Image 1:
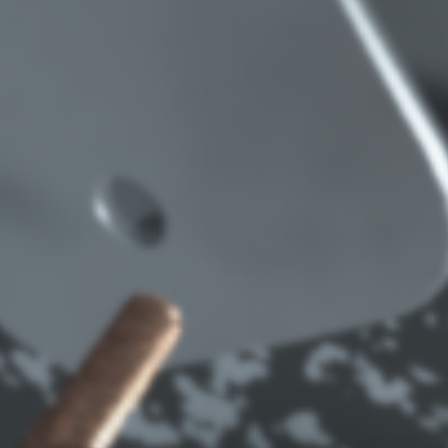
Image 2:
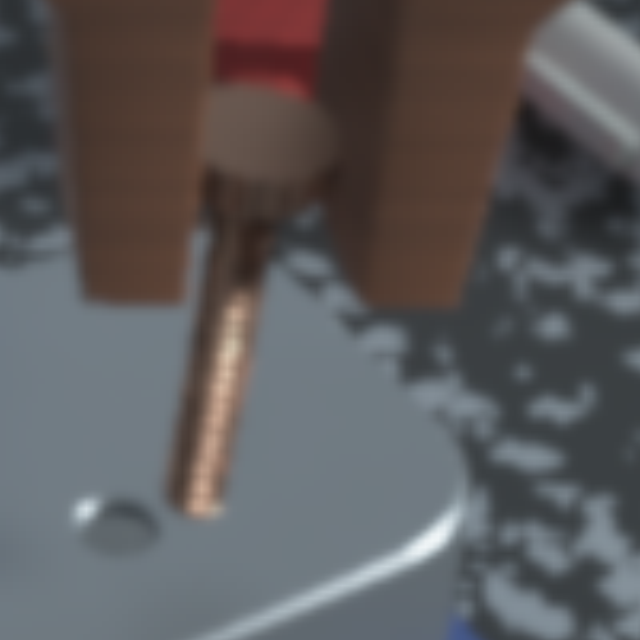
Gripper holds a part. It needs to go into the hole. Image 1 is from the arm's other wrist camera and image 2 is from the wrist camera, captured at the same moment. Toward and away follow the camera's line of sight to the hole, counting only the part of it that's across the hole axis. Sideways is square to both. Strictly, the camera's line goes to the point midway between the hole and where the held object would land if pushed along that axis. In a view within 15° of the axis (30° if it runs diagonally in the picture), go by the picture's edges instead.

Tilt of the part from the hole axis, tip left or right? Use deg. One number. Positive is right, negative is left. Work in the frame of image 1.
-4
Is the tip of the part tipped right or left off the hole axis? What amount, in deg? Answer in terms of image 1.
4° left
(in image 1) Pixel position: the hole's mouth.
[130, 212]
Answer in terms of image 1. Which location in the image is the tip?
[154, 315]
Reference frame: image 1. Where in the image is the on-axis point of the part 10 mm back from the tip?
[88, 409]
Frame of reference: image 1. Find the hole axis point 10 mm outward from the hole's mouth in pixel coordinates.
[50, 291]
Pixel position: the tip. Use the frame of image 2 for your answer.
[192, 497]
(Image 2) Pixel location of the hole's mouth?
[117, 525]
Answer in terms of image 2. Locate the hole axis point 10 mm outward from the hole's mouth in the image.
[120, 410]
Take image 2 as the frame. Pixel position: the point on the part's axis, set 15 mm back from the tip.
[227, 311]
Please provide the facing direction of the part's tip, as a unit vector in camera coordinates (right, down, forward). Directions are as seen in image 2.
[-0.05, 0.82, 0.57]
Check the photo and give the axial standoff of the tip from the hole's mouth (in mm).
5.6
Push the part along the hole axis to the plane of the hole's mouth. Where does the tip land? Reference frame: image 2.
[189, 560]
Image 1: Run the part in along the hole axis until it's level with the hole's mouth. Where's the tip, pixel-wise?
[195, 270]
